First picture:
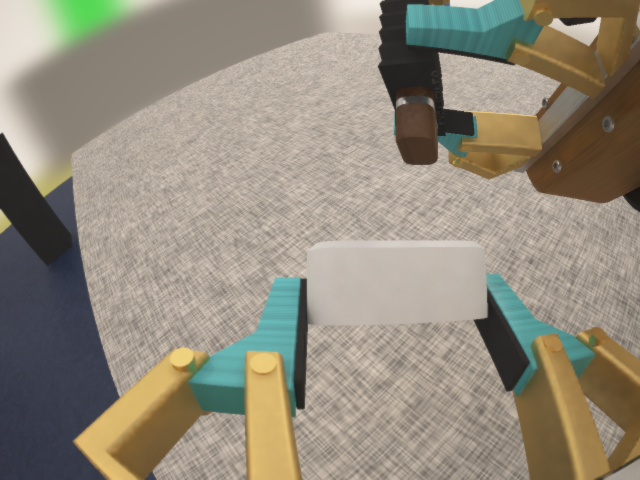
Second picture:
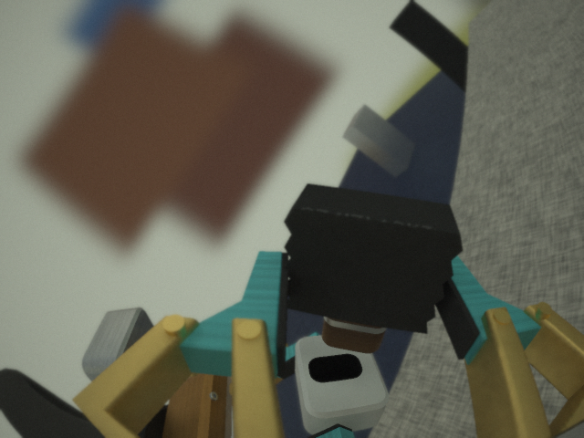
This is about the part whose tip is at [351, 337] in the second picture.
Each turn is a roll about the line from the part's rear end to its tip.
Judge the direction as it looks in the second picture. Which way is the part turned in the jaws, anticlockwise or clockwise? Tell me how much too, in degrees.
clockwise, 16 degrees
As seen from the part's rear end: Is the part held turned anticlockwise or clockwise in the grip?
clockwise
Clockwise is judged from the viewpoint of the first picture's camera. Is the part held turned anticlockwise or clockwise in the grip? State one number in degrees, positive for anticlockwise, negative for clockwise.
16
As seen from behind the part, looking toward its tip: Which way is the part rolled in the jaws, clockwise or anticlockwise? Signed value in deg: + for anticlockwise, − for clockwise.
-16
